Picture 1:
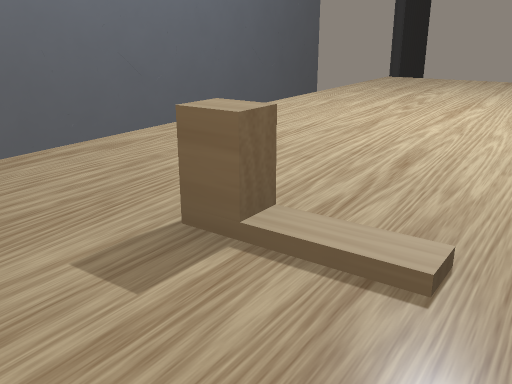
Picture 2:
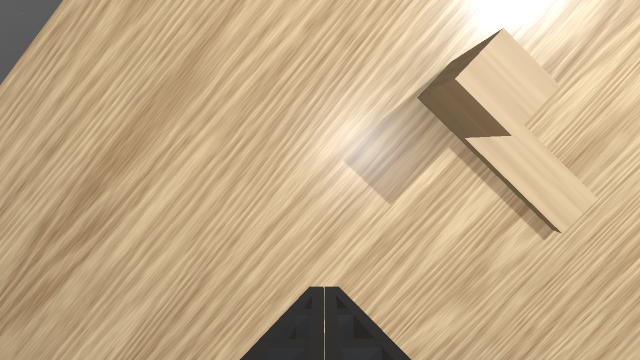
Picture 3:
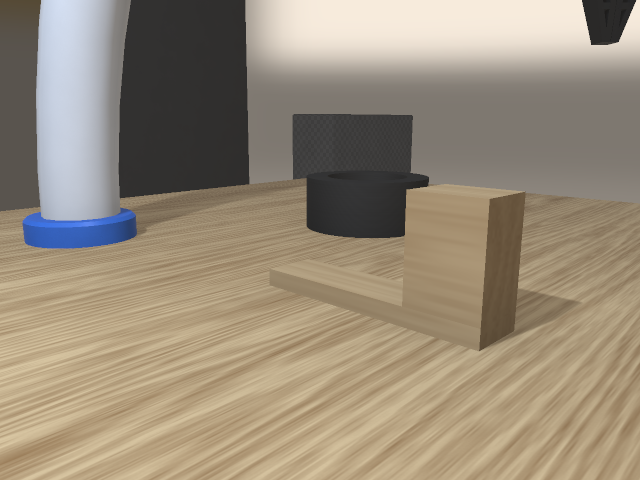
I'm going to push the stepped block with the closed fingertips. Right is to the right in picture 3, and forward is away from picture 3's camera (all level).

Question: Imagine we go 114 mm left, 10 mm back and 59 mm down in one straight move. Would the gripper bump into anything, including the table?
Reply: No.
